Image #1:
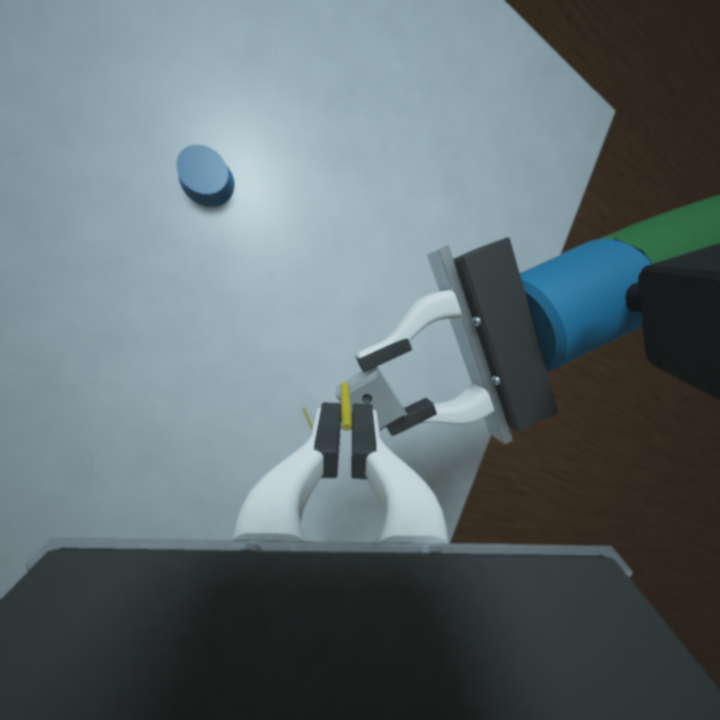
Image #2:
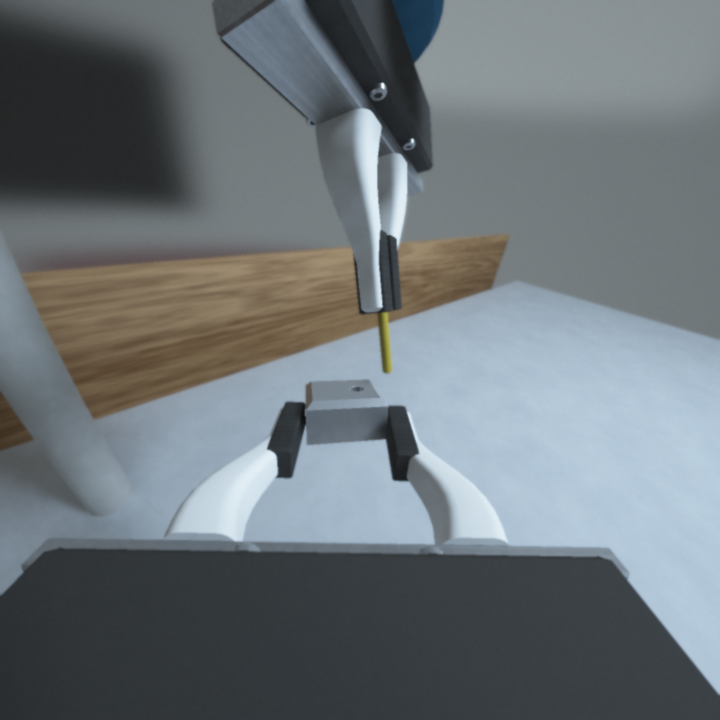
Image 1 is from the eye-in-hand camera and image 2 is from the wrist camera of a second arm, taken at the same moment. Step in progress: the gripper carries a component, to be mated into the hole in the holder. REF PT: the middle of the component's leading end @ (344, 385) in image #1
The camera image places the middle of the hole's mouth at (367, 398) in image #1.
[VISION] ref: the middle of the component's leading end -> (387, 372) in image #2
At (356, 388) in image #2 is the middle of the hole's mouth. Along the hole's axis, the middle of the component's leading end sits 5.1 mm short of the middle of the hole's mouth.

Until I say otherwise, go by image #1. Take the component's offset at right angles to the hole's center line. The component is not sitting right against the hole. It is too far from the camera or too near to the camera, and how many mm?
Too near to the camera, by 9.9 mm.
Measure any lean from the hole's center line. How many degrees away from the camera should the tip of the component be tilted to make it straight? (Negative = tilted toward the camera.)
8°
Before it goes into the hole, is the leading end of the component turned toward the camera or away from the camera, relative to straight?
toward
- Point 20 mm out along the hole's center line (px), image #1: (370, 416)
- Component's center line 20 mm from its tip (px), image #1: (345, 407)
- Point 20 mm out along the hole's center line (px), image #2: (358, 339)
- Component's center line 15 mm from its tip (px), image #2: (384, 336)
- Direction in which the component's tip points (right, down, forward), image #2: [0.11, 0.96, 0.24]
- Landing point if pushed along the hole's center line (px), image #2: (386, 383)
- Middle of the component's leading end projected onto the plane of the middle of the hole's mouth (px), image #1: (344, 381)
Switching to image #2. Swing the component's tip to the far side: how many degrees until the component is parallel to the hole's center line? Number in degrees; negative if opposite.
1
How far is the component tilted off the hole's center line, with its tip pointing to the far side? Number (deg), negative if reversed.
-1
